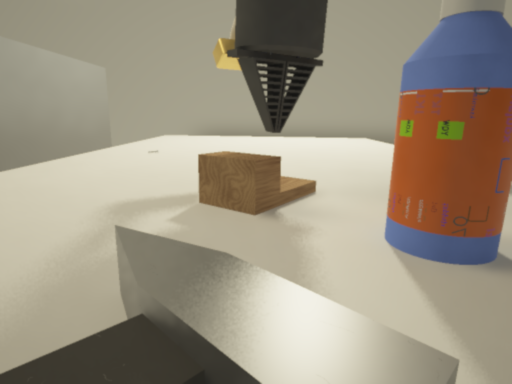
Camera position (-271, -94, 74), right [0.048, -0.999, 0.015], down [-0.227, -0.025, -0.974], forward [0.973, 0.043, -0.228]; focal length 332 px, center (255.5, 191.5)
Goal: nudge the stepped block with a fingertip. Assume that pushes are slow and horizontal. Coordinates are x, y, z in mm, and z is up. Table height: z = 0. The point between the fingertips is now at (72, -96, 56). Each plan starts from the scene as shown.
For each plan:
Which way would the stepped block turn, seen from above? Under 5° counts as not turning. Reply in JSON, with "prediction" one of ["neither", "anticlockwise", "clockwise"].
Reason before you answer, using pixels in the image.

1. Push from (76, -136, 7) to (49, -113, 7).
Center of mass: (251, 183)
Path: (310, 179) to (290, 184)
Looking along the push, its line passes 2 mm left of the center of mass.
That leaves almost no lever to turn it.
Answer: {"prediction": "neither"}

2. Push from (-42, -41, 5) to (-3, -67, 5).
Center of mass: (251, 183)
Path: (196, 211) to (237, 198)
Looking along the push, its line passes 2 mm left of the center of mass.
That leaves almost no lever to turn it.
Answer: {"prediction": "neither"}

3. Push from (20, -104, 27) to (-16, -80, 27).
Center of mass: (251, 183)
Path: (282, 168) to (252, 175)
Looking along the push, its line passes 17 mm left of the center of mass.
Pushing on the left turns it clockwise.
Answer: {"prediction": "clockwise"}

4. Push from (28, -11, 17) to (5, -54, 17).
Center of mass: (251, 183)
Path: (180, 176) to (223, 182)
Looking along the push, its line passes 16 mm right of the center of mass.
Pushing on the right turns it counterclockwise.
Answer: {"prediction": "anticlockwise"}

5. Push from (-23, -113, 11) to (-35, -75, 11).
Center of mass: (251, 183)
Path: (294, 198) to (243, 201)
Looking along the push, its line passes 43 mm left of the center of mass.
Pushing on the left turns it clockwise.
Answer: {"prediction": "clockwise"}

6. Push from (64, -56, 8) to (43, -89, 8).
Center of mass: (251, 183)
Path: (233, 179) to (264, 184)
Looking along the push, its line passes 33 mm left of the center of mass.
Pushing on the left turns it clockwise.
Answer: {"prediction": "clockwise"}
